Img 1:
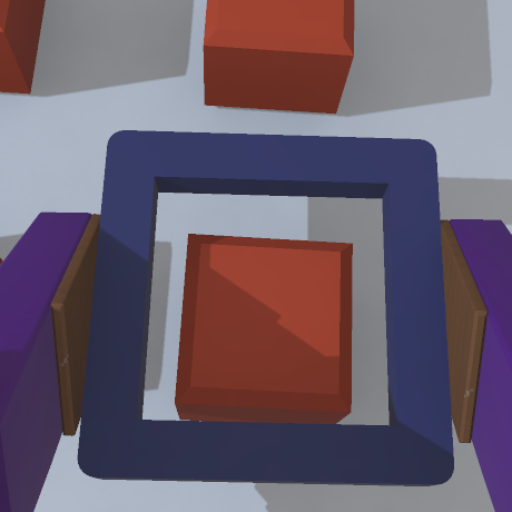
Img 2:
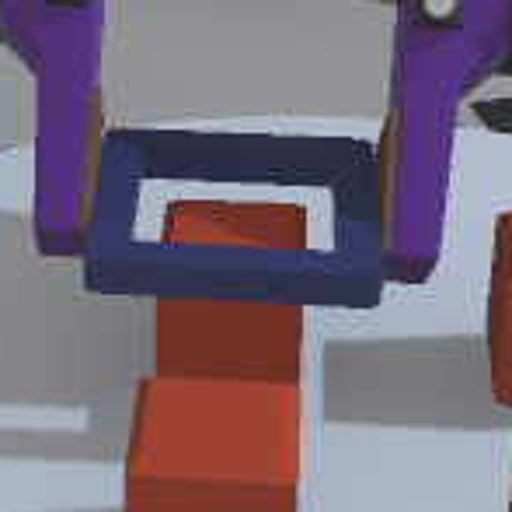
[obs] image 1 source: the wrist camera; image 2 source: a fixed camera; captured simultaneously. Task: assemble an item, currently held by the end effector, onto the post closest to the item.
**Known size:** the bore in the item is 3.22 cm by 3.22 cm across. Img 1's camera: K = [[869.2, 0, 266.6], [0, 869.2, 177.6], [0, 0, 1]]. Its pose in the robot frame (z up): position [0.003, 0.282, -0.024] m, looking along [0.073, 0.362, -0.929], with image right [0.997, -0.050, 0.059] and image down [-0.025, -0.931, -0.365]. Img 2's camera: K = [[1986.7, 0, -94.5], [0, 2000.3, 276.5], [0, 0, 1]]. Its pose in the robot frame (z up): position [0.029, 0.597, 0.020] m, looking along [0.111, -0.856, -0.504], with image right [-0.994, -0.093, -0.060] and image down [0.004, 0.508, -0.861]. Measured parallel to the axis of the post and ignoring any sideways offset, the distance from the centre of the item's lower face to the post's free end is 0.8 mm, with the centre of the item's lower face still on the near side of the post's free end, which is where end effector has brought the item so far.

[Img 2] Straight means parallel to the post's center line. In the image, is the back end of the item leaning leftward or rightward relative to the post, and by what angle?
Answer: Rightward, 2°
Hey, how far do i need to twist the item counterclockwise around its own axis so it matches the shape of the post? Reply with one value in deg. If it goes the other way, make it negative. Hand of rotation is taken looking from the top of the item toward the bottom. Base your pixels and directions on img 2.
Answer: -1
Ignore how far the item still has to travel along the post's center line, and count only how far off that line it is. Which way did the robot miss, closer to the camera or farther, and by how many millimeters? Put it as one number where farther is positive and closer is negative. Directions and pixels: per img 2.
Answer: -1 mm
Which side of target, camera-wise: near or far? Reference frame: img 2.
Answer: Near.
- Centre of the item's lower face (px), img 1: [268, 305]
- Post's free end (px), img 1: [268, 316]
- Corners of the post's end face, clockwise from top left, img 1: [200, 243], [340, 251], [338, 394], [190, 386]
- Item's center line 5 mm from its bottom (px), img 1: [269, 297]
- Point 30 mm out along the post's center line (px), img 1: [285, 255]
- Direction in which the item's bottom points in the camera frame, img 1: [-0.03, 0.37, 0.93]
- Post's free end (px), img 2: [233, 229]
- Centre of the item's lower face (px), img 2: [233, 229]
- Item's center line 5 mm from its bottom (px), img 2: [235, 202]
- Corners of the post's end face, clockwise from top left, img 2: [177, 199], [295, 203], [293, 262], [168, 257]
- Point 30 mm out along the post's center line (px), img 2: [237, 62]
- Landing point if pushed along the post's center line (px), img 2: [233, 233]
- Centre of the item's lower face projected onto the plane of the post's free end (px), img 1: [267, 307]
